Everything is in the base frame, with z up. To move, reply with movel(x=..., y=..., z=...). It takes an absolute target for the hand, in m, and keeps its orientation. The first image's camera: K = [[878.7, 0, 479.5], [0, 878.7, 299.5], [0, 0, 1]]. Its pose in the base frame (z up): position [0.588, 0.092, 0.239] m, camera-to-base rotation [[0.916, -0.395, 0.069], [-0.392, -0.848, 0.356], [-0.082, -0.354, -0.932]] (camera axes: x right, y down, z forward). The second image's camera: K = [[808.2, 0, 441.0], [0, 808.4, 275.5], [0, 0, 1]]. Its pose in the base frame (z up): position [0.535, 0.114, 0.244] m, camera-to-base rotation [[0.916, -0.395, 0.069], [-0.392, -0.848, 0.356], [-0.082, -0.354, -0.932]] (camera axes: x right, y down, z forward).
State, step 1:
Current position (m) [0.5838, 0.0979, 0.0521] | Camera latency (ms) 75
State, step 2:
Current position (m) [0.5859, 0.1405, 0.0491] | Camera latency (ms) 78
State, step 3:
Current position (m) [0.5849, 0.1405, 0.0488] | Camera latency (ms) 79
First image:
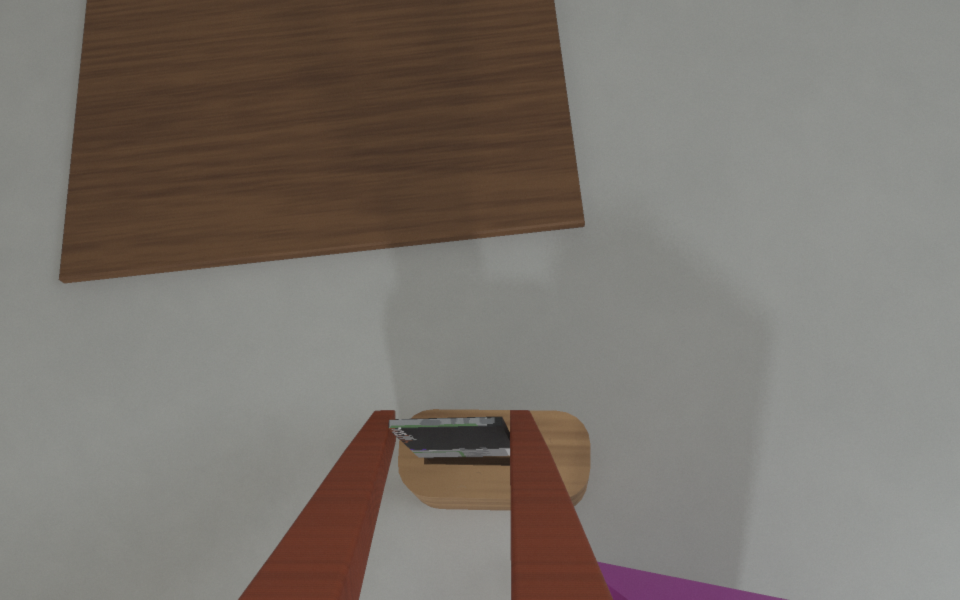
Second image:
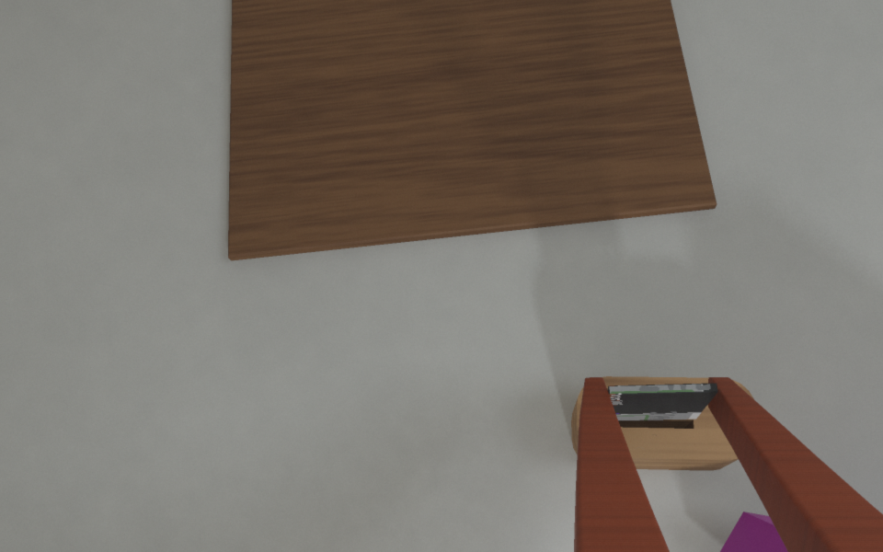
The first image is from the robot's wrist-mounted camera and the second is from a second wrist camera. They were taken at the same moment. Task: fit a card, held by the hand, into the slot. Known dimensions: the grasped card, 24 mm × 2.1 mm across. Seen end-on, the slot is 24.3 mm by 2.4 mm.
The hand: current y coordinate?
0.1405 m
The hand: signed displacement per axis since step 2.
[-0.0010, 0.0000, -0.0003]
